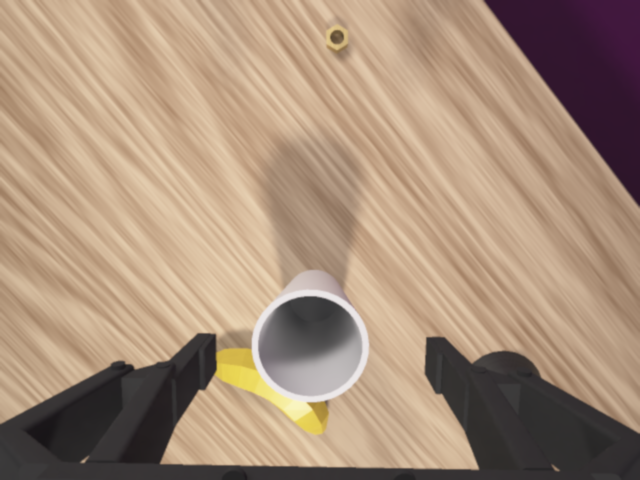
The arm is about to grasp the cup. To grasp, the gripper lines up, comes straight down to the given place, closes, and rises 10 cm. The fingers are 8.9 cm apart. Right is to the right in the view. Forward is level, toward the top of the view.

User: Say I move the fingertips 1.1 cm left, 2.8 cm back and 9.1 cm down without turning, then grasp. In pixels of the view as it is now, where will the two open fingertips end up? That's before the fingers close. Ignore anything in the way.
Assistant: (237, 338) and (372, 340)

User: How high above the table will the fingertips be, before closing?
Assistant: 6.8 cm

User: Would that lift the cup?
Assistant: Yes.

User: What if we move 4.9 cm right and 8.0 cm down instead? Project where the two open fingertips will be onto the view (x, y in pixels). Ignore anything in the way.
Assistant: (329, 301) and (472, 303)

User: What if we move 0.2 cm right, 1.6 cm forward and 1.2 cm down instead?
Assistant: (226, 308) and (423, 311)

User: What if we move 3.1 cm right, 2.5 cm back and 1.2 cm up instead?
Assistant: (287, 423) and (507, 427)

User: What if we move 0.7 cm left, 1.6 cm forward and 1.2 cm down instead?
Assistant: (207, 307) and (404, 310)

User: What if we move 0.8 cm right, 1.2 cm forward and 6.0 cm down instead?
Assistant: (257, 290) and (413, 292)

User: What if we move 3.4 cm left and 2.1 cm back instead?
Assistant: (139, 398) and (344, 401)

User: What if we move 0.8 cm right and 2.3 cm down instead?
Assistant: (245, 332) and (428, 335)

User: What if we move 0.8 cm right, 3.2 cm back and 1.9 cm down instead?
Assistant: (244, 400) and (429, 403)
